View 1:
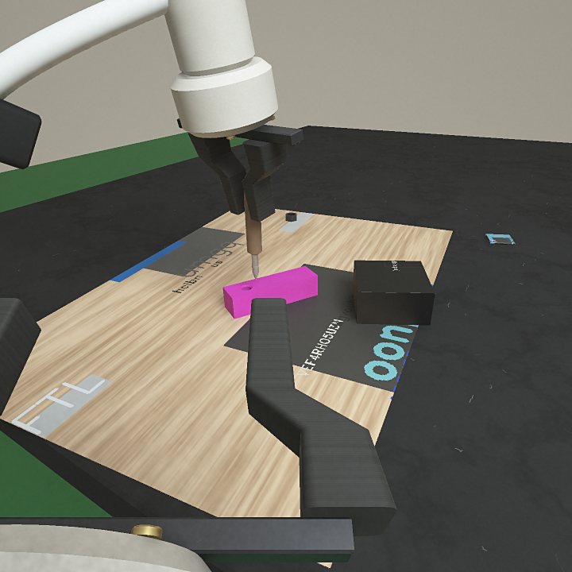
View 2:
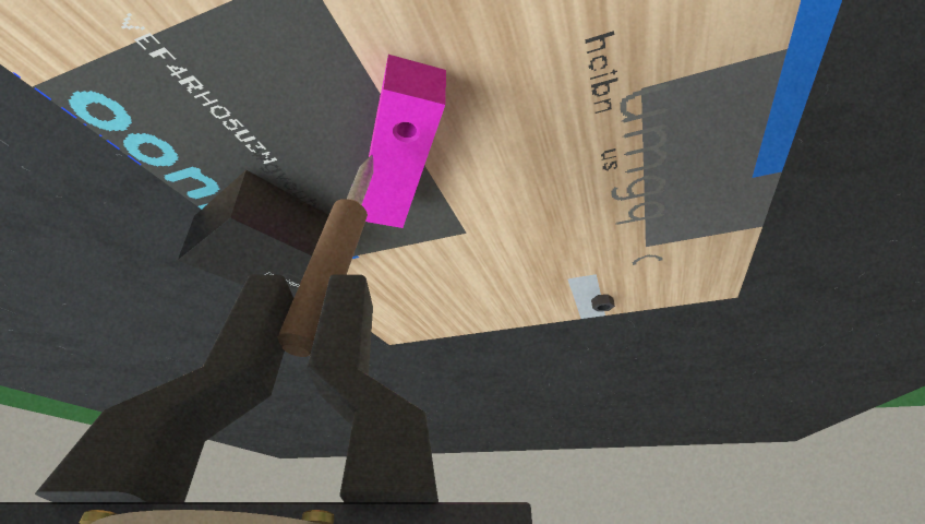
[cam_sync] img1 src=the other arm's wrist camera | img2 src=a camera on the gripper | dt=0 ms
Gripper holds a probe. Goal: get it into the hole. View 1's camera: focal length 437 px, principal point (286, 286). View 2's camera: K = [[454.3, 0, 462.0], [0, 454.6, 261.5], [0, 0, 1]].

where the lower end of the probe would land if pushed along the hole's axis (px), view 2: (375, 134)
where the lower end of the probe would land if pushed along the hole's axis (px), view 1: (256, 291)
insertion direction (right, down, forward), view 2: [0.00, -0.86, 0.52]
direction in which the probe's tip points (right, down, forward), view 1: [0.00, 0.79, 0.61]
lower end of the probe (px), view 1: (256, 279)
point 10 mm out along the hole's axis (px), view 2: (404, 153)
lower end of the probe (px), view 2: (372, 155)
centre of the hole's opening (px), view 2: (406, 132)
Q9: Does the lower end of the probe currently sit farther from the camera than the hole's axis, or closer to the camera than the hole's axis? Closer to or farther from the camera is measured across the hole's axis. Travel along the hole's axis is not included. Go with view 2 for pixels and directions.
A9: farther
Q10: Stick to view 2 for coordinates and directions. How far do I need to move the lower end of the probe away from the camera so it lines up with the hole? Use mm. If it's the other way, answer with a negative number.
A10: -3.3
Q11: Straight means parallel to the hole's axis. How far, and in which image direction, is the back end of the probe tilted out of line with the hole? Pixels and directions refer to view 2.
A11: 9.0° to the left
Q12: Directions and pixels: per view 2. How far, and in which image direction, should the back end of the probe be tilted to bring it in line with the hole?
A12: 9.0° to the right
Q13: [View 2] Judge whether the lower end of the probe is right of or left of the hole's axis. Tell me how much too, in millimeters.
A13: 10.6 mm left
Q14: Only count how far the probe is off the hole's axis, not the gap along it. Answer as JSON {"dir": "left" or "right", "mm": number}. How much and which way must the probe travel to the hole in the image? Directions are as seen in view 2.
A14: {"dir": "right", "mm": 10.6}
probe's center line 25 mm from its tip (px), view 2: (351, 209)
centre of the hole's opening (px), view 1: (246, 287)
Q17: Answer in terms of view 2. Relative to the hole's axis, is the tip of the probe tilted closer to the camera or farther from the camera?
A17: farther
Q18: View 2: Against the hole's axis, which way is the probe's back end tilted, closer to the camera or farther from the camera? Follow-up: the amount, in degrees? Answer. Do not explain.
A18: 3.5° closer
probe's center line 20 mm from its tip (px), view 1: (254, 257)
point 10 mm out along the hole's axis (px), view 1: (245, 275)
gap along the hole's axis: 10.1 mm
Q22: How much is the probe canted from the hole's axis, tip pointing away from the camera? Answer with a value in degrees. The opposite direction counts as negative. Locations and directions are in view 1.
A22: 9.7
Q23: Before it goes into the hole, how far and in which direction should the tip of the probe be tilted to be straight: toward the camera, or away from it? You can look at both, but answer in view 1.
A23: 9.7° toward the camera
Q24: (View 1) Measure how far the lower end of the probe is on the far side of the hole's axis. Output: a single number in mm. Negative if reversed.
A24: -8.0
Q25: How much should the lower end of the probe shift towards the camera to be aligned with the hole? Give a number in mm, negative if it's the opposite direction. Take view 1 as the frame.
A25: -8.0
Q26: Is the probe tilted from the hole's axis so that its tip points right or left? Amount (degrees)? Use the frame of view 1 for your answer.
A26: 0.9° left
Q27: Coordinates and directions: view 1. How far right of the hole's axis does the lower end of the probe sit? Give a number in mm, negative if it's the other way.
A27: 7.6
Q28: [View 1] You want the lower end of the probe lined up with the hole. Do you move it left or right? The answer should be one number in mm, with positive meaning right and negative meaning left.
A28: -7.6
